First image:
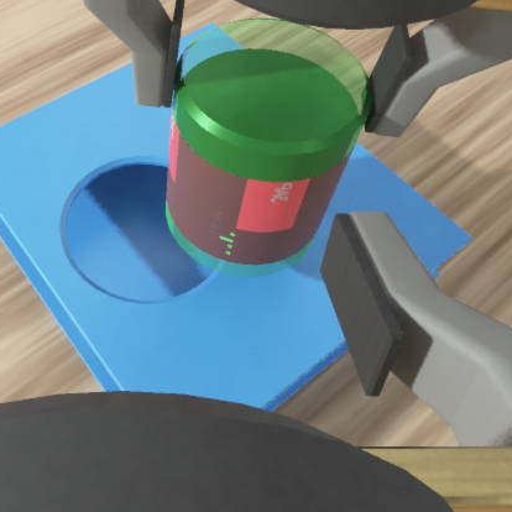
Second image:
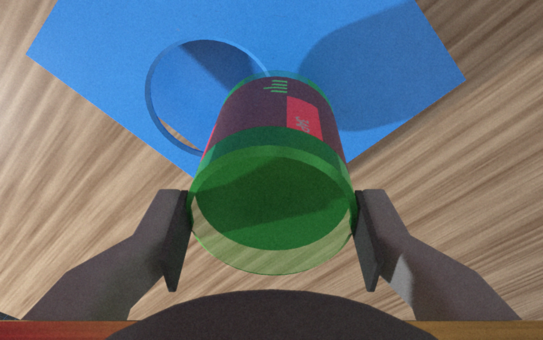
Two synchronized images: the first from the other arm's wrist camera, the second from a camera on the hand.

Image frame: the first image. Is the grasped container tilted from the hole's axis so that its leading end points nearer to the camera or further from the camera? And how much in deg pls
nearer, 1.2°
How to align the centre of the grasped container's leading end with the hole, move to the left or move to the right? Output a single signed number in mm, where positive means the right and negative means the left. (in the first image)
-32
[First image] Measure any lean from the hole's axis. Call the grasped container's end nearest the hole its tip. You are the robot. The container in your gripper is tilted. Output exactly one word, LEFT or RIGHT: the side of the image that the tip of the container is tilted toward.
RIGHT
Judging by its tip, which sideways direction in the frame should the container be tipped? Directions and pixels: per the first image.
Left
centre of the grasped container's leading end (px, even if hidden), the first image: [239, 213]
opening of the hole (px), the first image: [146, 223]
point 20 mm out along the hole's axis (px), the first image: [148, 193]
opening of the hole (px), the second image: [211, 104]
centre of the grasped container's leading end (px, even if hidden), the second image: [276, 124]
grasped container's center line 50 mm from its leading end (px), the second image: [272, 194]
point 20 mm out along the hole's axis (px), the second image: [204, 123]
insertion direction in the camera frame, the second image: [0.01, -0.58, 0.81]
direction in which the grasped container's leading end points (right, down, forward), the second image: [0.04, -0.56, 0.82]
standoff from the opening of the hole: 17 mm
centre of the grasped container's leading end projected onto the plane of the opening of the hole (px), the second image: [276, 108]
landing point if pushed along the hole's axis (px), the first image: [231, 239]
